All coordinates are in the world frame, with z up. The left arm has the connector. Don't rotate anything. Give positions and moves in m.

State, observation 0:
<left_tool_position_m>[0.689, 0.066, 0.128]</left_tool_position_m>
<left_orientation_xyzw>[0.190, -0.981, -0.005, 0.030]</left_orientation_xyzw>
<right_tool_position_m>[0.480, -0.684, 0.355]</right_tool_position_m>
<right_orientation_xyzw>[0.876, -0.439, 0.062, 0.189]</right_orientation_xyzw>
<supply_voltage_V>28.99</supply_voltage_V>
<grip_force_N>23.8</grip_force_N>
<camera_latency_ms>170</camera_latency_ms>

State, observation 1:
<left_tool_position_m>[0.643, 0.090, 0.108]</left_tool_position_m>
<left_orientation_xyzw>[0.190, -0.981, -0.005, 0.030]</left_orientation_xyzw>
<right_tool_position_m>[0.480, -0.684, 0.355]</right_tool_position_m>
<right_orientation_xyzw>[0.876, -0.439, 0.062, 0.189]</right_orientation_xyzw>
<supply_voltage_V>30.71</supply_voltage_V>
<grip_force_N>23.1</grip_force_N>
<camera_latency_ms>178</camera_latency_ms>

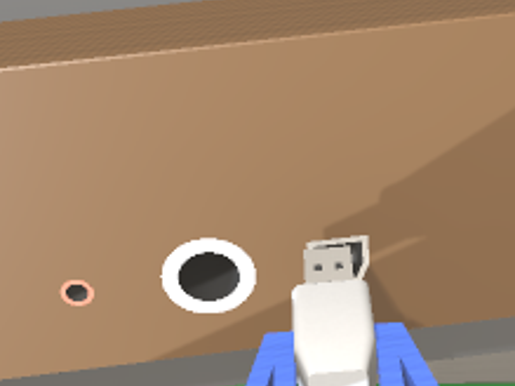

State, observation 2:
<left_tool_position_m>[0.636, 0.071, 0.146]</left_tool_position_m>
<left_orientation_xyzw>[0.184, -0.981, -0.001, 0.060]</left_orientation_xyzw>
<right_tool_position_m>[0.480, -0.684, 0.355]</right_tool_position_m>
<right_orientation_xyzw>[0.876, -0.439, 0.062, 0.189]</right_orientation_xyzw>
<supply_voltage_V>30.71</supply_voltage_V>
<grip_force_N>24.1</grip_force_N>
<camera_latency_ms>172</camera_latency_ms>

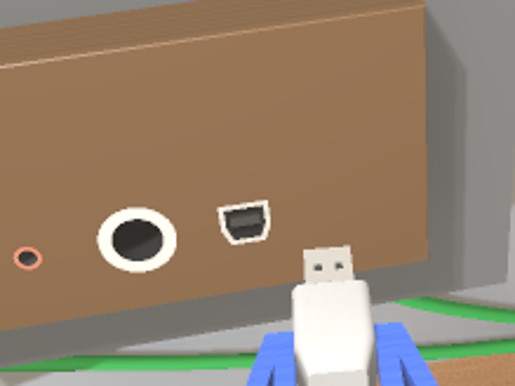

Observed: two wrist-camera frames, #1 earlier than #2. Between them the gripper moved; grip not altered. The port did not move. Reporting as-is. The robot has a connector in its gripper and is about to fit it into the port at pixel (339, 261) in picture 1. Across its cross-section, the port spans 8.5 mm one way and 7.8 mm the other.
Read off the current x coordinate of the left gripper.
0.636 m
